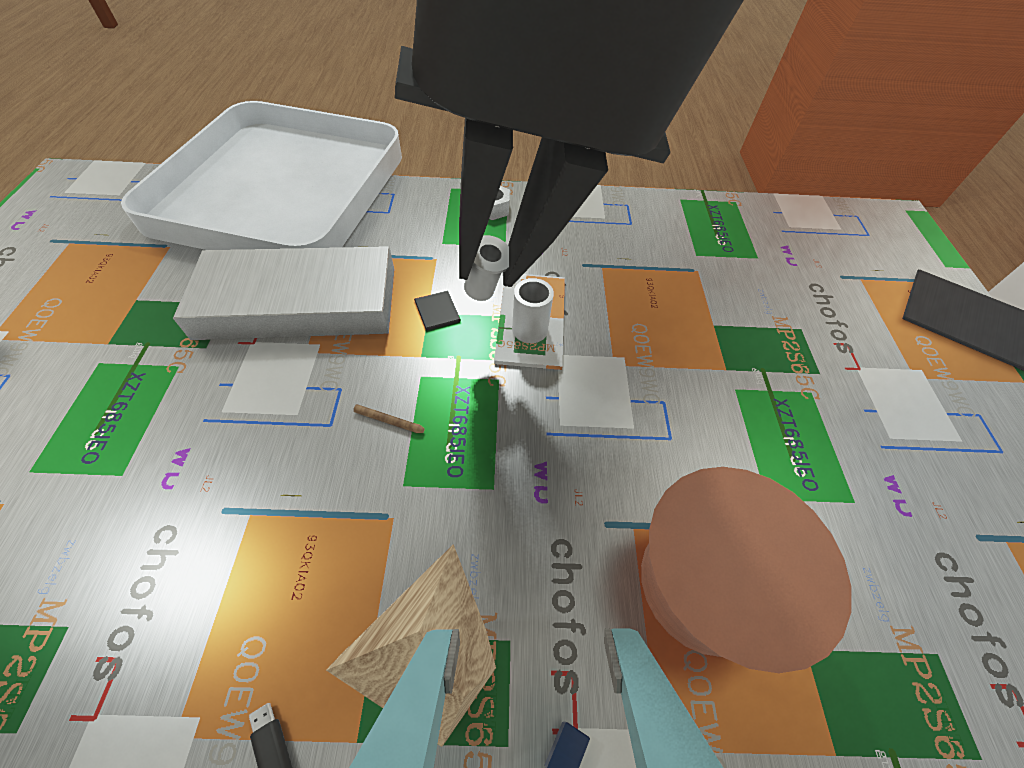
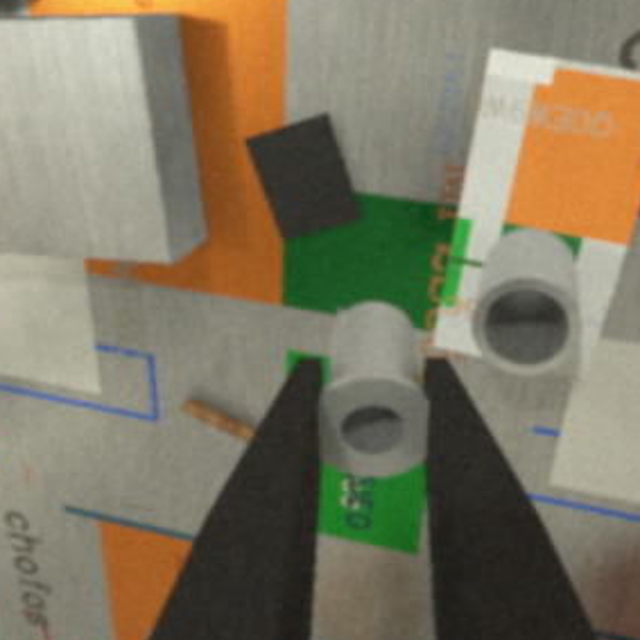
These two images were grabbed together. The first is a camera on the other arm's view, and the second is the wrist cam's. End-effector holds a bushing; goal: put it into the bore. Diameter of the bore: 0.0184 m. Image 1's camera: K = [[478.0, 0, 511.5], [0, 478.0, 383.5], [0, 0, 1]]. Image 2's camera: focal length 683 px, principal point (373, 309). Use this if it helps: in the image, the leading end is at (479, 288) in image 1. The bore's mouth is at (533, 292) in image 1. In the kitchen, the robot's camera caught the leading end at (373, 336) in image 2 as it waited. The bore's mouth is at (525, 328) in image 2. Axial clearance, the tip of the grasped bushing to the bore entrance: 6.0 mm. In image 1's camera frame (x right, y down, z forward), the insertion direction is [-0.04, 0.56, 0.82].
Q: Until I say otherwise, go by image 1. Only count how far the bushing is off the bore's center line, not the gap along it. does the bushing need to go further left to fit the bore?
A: no
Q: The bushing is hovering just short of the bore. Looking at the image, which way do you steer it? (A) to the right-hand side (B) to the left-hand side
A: A
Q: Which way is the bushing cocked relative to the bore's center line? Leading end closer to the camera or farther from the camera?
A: Farther
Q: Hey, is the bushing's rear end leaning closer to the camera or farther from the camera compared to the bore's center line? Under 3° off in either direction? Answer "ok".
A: Closer
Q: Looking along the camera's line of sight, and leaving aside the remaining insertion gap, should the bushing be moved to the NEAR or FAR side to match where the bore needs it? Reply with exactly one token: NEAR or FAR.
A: FAR
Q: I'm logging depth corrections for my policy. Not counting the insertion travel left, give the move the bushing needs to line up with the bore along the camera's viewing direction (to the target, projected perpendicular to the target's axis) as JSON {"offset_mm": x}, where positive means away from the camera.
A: {"offset_mm": 5.2}
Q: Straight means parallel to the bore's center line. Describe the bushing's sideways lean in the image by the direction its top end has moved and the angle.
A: Right, 13°
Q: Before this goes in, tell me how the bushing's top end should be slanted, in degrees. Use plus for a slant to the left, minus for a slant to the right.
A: +13°
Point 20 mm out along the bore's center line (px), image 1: (536, 266)
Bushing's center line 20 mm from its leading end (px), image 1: (486, 265)
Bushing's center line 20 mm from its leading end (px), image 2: (373, 394)
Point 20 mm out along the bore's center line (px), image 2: (523, 374)
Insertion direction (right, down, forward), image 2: [0.22, -0.42, 0.88]
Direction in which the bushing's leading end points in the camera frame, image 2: [0.00, -0.54, 0.84]
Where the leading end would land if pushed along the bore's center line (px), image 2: (378, 324)
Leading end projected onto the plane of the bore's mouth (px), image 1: (479, 296)
